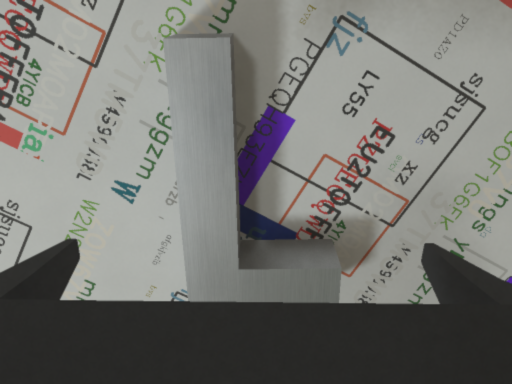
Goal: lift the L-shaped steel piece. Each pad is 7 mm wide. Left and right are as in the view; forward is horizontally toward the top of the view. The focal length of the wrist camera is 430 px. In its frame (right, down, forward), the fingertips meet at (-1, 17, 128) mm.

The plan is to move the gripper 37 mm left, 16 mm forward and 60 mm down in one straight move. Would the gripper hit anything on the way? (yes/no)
no

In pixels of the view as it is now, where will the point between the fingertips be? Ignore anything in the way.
(161, 140)

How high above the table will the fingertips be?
36 mm

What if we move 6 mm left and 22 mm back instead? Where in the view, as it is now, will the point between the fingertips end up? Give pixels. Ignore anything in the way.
(233, 309)

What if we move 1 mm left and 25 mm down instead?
(249, 212)
